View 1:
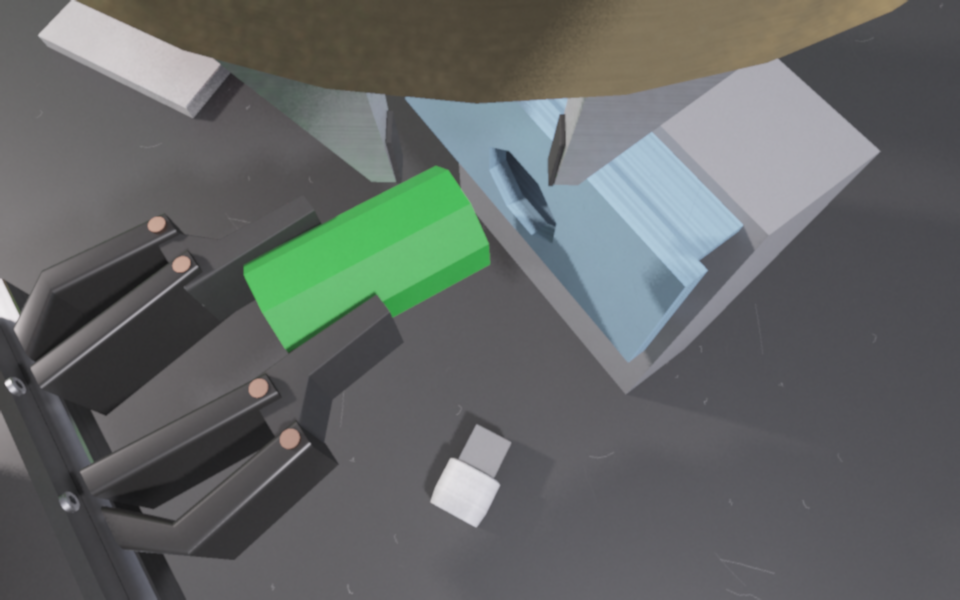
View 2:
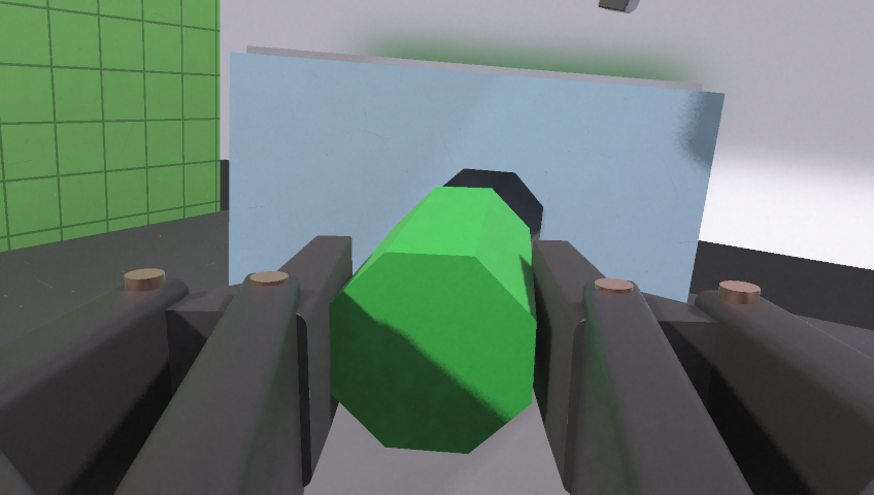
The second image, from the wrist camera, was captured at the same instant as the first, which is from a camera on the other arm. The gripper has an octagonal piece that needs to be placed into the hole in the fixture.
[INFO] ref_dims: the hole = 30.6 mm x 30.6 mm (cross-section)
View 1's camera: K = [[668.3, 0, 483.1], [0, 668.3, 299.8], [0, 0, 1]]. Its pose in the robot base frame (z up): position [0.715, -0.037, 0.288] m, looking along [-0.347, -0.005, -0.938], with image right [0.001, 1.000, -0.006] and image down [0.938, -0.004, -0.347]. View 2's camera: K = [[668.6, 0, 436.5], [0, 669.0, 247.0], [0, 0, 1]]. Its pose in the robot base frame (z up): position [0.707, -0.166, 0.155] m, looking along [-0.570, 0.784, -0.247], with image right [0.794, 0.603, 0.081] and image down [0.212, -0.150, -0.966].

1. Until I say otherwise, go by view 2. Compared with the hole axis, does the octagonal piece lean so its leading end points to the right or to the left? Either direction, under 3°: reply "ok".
Right

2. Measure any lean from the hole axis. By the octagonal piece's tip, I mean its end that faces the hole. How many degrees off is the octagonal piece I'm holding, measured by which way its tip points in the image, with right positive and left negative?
6°

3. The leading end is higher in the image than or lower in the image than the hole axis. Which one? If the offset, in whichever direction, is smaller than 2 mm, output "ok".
ok

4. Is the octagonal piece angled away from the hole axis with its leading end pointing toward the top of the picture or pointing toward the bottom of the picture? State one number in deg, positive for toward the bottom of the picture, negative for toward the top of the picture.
0

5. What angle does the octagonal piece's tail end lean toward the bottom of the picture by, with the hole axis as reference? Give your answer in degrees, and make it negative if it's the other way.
0

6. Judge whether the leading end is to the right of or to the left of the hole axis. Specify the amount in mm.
Left, 6 mm

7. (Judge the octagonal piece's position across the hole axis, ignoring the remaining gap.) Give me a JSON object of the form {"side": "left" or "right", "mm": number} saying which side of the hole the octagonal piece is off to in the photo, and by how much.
{"side": "left", "mm": 6}
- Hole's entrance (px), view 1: [521, 195]
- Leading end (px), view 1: [462, 215]
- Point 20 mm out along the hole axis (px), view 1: [464, 233]
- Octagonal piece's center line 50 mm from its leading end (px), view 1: [304, 298]
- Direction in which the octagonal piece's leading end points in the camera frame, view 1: [0.86, -0.48, 0.17]
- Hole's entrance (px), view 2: [483, 231]
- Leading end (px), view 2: [462, 252]
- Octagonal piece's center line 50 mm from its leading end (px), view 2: [436, 331]
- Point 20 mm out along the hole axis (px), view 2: [488, 251]
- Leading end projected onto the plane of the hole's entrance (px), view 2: [460, 235]
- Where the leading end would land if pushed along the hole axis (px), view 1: [509, 184]
